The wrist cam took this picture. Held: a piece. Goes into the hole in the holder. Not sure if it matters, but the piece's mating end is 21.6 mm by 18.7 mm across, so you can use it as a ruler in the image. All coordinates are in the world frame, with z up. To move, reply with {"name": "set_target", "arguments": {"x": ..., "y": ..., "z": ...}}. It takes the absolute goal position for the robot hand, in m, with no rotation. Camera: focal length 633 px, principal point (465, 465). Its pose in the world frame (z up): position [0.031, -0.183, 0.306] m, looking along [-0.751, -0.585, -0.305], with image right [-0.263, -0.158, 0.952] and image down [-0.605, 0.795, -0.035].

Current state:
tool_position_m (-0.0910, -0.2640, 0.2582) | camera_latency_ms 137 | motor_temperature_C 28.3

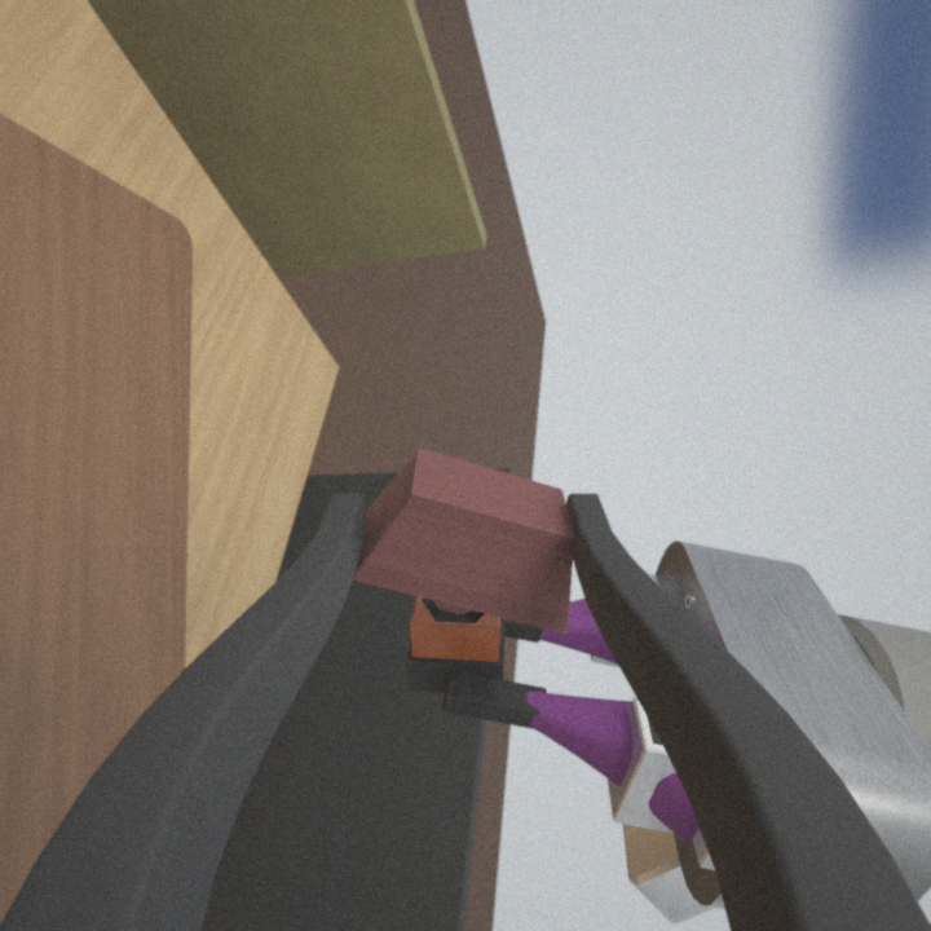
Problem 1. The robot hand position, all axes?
(-0.0910, -0.2640, 0.2582)
